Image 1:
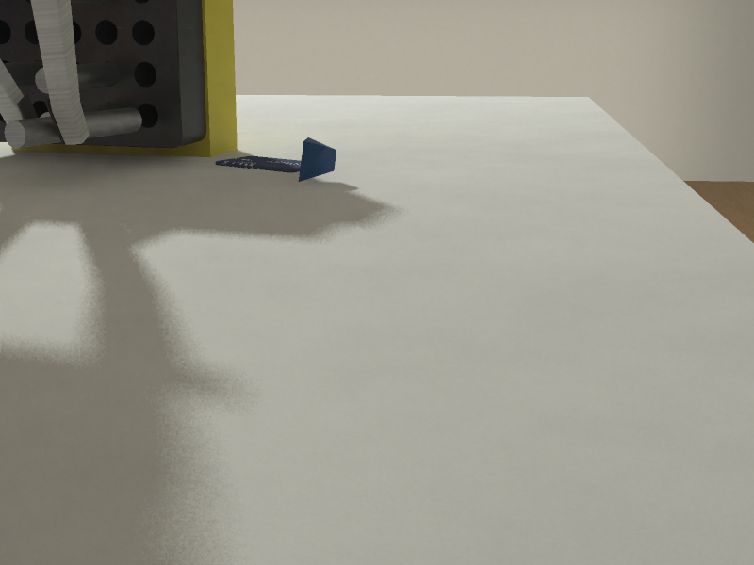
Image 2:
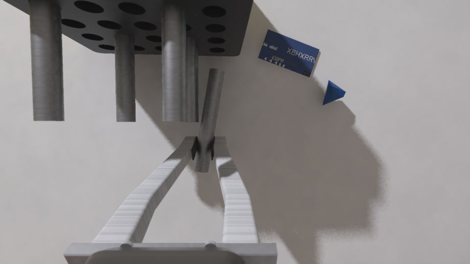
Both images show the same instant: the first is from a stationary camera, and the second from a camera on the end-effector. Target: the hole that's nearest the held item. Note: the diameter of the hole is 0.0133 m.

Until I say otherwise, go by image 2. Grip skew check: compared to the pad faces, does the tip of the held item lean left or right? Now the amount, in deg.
right, 9°
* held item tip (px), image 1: [132, 119]
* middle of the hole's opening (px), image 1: [147, 115]
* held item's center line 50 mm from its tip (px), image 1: [67, 127]
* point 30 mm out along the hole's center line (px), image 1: [119, 120]
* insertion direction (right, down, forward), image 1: [0.28, -0.23, 0.93]
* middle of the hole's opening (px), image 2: [217, 50]
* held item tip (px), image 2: [217, 70]
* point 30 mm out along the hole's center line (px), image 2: [217, 86]
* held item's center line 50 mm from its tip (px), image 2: [207, 129]
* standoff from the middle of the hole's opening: 17 mm
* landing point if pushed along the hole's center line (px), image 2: [217, 50]
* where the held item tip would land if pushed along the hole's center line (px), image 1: [147, 117]
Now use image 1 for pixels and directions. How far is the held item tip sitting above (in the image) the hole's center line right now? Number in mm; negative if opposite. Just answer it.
-1
